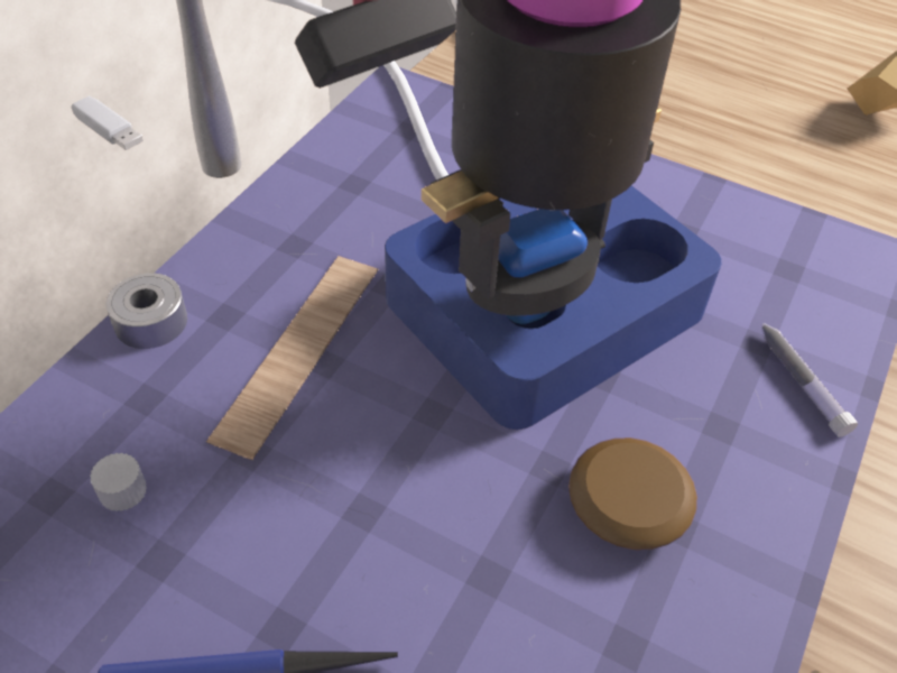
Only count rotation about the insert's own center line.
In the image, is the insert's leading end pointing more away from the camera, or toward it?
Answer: Away
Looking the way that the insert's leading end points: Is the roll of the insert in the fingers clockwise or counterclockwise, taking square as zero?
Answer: Clockwise
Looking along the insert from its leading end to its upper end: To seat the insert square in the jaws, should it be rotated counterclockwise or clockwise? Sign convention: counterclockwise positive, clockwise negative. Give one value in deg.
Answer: -10
